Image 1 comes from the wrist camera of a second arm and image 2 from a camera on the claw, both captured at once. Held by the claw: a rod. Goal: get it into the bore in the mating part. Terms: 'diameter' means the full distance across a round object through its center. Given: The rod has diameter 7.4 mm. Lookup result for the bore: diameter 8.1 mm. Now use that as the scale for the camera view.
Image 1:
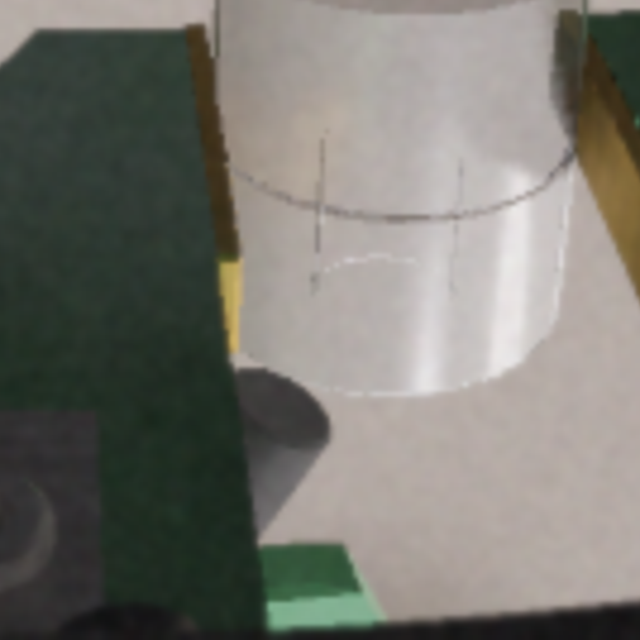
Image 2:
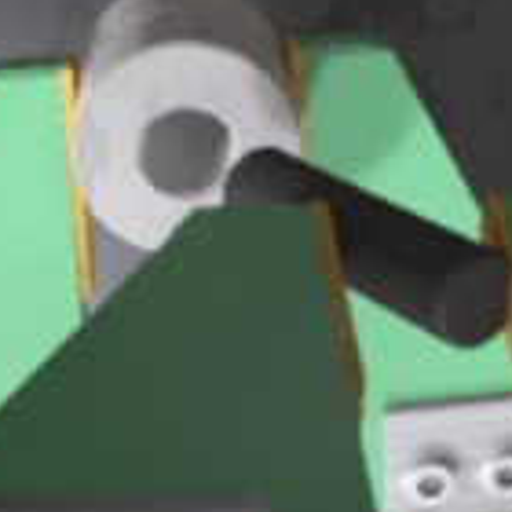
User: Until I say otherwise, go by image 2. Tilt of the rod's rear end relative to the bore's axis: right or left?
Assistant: Right
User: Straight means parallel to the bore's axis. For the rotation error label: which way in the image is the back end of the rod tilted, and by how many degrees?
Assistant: Right, 27.0°
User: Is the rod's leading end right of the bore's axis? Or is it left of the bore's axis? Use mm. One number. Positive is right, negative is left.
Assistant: +5.7
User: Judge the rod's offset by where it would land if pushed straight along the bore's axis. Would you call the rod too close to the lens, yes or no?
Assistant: No
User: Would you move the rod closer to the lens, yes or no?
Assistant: Yes
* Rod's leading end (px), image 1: (281, 403)
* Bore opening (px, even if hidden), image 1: (381, 299)
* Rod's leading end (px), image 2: (258, 186)
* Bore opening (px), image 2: (188, 152)
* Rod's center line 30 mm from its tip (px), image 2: (480, 301)
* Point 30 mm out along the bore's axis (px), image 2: (198, 298)
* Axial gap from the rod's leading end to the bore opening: 6.5 mm
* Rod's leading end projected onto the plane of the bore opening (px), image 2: (253, 159)
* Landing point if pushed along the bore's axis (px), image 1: (286, 314)
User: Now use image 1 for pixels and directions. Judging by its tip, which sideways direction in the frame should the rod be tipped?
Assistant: Left
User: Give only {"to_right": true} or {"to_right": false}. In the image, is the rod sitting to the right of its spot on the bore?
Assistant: {"to_right": false}
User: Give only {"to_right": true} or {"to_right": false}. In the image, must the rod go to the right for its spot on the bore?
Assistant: {"to_right": true}
